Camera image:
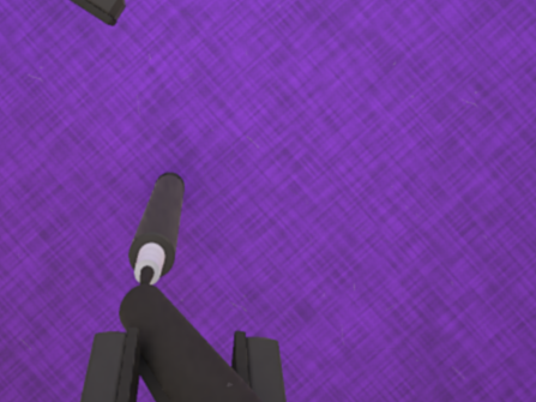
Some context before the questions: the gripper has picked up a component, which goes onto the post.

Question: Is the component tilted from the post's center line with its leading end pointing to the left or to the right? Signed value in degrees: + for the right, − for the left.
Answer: -24.4

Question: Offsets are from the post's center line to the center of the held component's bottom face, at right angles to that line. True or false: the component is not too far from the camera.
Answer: False

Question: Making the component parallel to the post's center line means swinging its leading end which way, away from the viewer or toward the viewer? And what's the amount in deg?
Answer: toward, 7.6°
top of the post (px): (143, 285)
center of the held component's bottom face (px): (141, 307)
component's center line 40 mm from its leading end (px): (208, 393)
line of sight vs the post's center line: 24.1°
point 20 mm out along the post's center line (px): (134, 321)
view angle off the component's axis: 30.6°
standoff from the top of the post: 4.4 mm
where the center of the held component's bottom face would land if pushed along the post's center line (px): (143, 300)
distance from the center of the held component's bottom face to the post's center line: 4.2 mm
